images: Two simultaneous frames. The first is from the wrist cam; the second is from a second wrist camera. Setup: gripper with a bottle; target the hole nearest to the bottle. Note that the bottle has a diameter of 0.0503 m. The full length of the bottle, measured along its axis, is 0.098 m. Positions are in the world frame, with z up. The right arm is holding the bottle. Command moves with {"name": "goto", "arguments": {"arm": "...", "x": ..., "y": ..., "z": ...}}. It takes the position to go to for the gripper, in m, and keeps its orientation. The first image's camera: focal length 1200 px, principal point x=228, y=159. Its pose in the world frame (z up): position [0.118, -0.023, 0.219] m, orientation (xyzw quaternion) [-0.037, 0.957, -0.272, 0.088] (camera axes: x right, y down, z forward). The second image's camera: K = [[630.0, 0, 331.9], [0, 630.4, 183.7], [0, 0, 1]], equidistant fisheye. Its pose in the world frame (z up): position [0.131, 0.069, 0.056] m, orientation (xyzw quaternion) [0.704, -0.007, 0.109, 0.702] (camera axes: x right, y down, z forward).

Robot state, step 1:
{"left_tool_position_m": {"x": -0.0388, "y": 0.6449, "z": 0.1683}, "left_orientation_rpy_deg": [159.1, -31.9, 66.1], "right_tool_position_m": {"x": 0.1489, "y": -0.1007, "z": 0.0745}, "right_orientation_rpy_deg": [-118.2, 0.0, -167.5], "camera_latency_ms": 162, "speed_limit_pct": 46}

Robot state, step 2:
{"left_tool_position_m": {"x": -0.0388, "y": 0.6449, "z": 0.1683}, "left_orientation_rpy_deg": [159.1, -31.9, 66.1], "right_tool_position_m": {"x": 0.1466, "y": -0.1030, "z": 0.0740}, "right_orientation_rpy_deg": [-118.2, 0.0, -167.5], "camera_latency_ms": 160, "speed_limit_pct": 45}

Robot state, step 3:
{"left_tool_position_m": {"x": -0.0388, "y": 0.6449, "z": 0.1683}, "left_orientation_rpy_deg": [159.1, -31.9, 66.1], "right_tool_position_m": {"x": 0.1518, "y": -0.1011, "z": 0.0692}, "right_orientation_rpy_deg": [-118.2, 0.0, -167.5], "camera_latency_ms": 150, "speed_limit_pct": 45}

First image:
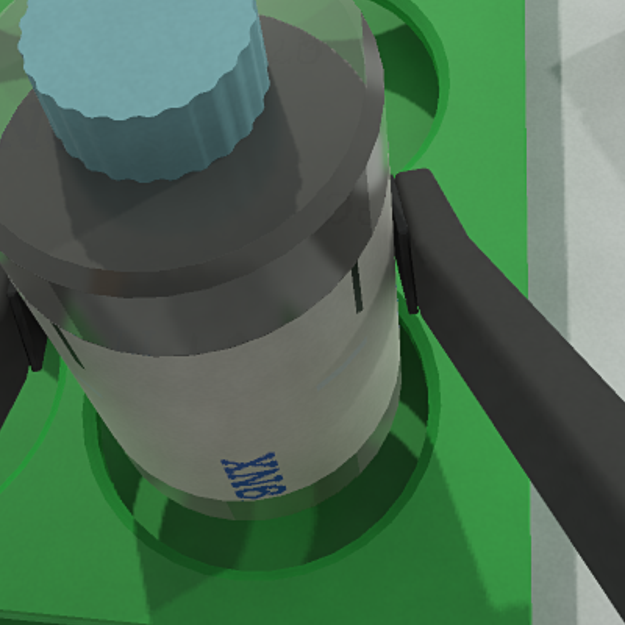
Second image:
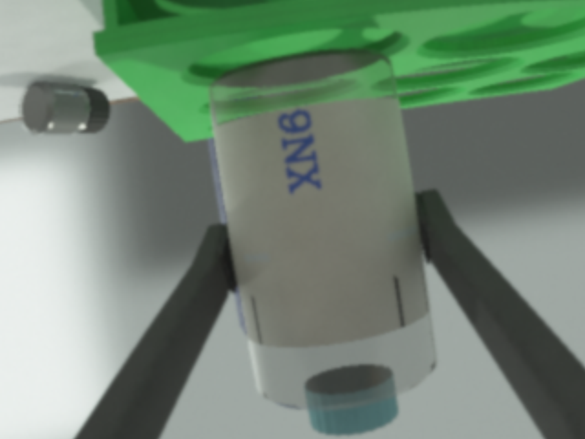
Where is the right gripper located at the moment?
{"x": 0.1518, "y": -0.1011, "z": 0.0692}
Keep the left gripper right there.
{"name": "goto", "arguments": {"arm": "left", "x": -0.0388, "y": 0.6449, "z": 0.1683}}
